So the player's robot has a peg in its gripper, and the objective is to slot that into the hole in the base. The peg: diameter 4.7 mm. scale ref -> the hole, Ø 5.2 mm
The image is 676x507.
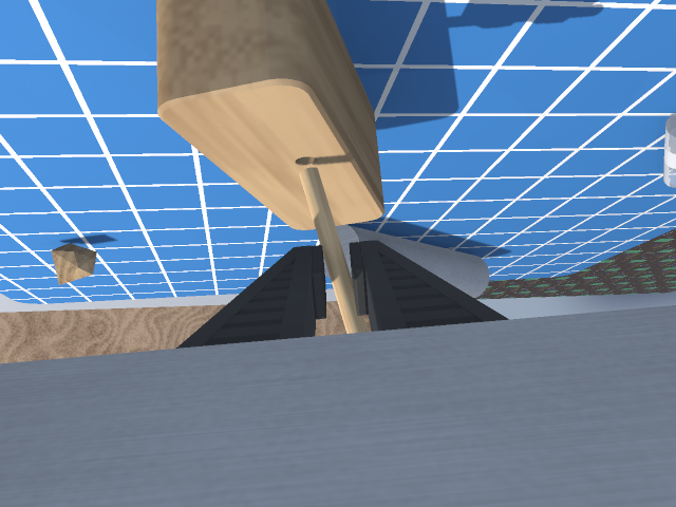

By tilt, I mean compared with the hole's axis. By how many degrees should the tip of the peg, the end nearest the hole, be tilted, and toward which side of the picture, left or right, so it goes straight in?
12° to the right
